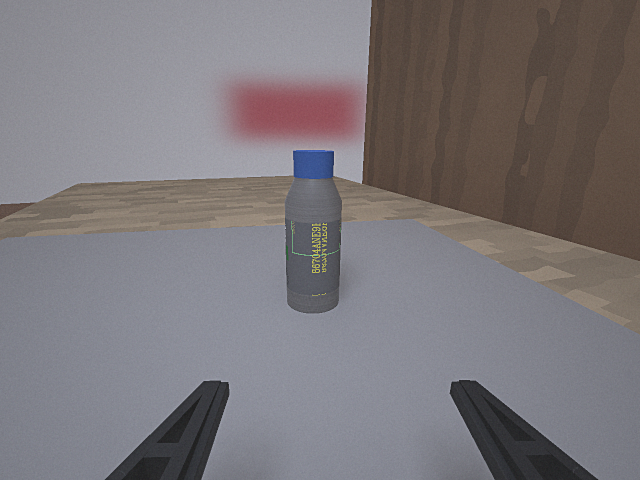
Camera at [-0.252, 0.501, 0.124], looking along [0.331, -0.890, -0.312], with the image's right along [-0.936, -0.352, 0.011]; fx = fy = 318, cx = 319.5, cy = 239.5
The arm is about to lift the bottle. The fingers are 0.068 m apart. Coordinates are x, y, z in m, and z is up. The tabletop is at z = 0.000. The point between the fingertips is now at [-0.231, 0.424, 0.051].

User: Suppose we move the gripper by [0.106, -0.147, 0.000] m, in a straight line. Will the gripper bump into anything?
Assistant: Yes

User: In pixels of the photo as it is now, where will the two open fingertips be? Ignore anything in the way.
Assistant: [228, 228] and [311, 228]

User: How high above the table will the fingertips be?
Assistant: 0.051 m

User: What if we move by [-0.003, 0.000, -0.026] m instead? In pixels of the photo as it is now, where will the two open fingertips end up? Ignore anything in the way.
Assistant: [243, 453] and [449, 452]

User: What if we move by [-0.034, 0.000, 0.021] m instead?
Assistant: [338, 357] and [605, 357]

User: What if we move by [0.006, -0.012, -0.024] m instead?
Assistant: [239, 413] and [422, 413]

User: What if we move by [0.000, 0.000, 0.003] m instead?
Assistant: [228, 379] and [451, 378]

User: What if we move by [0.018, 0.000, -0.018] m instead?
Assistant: [188, 414] and [386, 413]

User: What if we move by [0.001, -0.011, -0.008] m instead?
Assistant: [247, 383] and [443, 383]

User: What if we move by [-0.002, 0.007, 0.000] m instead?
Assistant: [219, 406] and [456, 405]

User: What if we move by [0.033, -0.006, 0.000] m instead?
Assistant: [160, 350] and [350, 350]
